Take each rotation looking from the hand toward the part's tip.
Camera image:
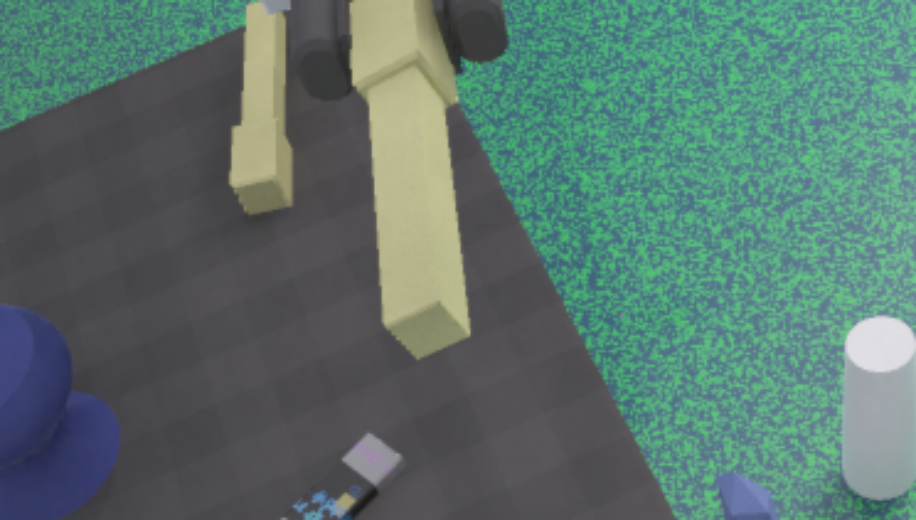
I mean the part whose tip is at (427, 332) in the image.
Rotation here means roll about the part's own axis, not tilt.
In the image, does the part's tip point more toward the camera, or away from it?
Toward
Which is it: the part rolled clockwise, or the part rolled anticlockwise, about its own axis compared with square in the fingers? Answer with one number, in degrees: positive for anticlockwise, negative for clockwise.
-16
